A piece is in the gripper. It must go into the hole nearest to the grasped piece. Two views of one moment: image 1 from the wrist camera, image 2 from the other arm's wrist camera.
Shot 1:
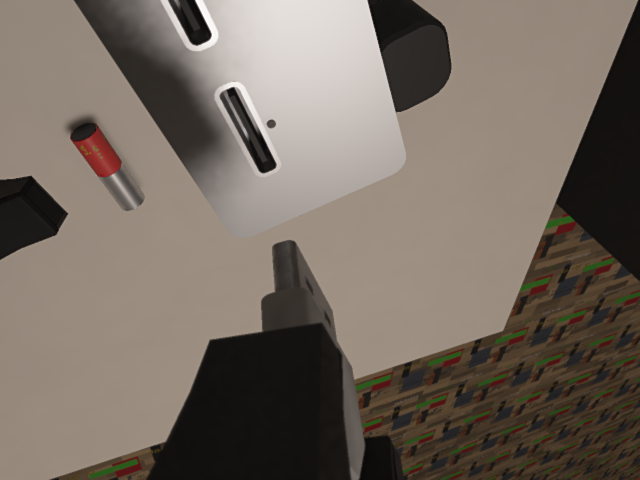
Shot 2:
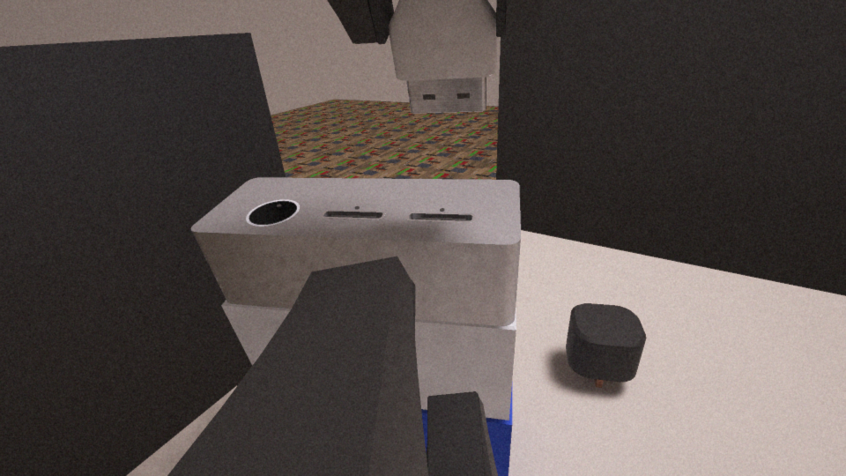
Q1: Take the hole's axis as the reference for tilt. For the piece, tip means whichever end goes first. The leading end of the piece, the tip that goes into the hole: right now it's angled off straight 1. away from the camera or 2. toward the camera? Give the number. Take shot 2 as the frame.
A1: 1
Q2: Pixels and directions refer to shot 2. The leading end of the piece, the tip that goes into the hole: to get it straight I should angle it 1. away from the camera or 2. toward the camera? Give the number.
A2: 2
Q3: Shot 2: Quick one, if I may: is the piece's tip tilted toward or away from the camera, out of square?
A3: Away
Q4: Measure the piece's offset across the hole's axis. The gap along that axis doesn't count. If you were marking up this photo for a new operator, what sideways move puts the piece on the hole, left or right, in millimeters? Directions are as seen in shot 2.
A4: Left, 4.7 mm
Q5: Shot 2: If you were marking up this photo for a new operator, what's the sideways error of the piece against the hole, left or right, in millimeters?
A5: Right, 4.7 mm
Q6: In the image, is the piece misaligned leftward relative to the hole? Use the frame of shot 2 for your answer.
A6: No
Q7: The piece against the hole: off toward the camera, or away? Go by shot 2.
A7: toward the camera
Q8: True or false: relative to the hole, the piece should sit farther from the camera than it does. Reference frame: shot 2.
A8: True
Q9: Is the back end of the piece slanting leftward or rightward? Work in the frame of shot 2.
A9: It slants leftward.
